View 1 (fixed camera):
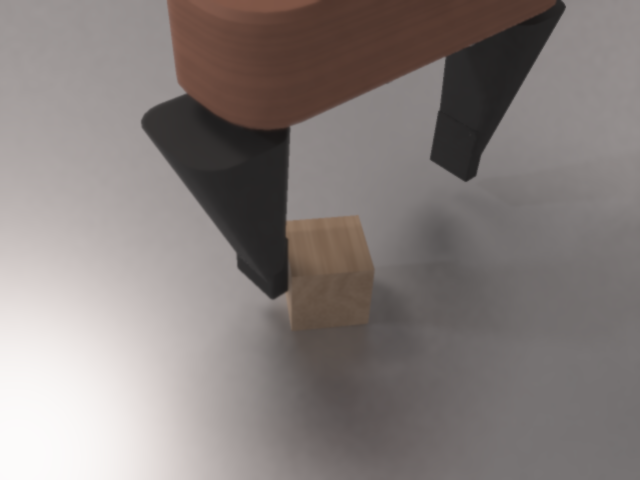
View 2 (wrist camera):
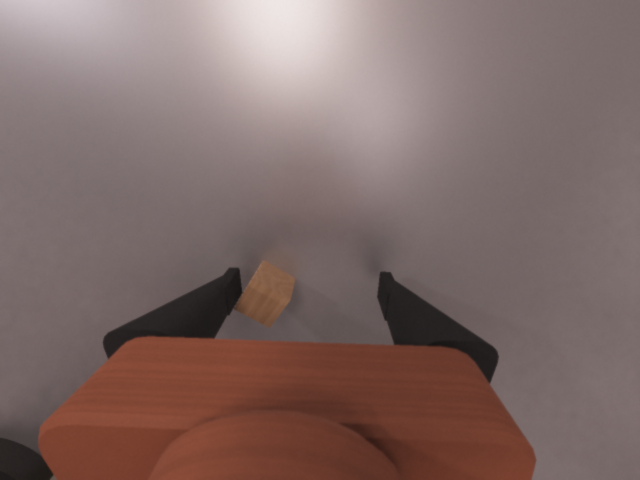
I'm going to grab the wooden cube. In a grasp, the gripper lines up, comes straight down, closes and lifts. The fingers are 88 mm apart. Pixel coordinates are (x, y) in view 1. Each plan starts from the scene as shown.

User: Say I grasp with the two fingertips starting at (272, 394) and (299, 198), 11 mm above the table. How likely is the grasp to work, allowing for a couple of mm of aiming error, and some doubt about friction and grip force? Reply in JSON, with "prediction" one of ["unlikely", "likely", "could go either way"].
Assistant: {"prediction": "likely"}

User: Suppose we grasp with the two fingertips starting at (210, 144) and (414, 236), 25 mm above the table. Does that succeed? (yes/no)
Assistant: no

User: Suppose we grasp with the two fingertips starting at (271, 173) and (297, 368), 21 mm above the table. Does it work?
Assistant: Yes
